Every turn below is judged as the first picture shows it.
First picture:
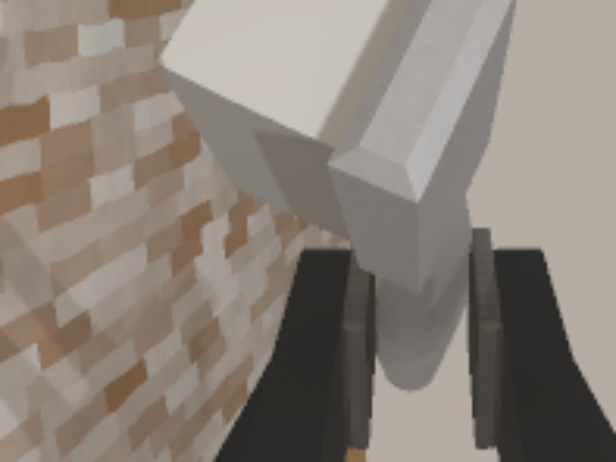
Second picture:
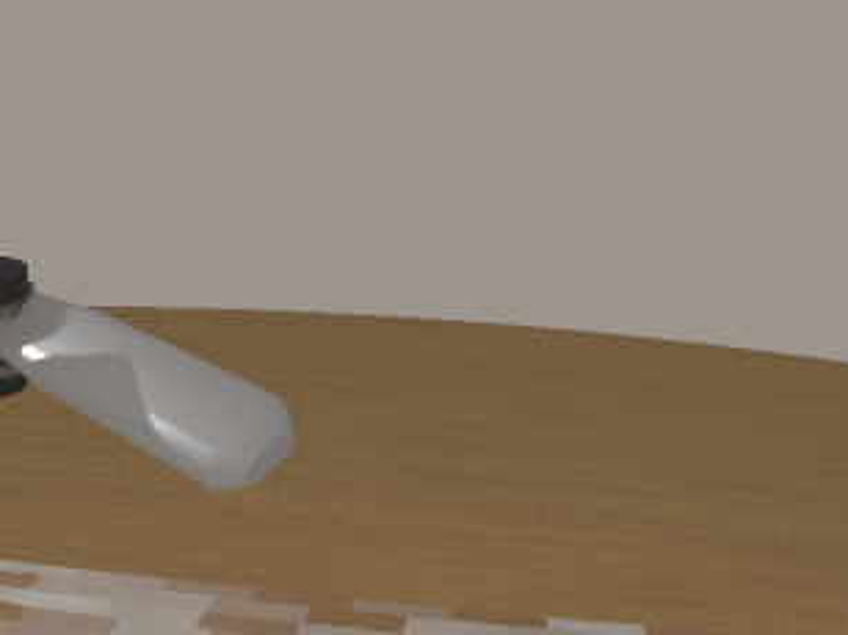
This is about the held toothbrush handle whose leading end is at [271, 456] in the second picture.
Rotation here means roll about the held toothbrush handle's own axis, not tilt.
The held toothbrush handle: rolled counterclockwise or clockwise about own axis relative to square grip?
clockwise
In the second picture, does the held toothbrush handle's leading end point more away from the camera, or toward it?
toward
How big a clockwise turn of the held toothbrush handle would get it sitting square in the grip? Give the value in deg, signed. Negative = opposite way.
-24
